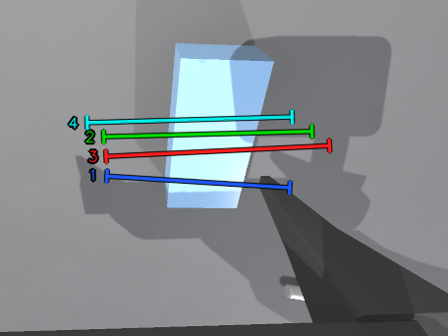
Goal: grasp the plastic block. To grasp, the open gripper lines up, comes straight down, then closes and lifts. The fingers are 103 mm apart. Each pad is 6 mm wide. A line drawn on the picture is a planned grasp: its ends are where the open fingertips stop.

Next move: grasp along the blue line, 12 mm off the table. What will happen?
It's held firmly, and lifts cleanly.
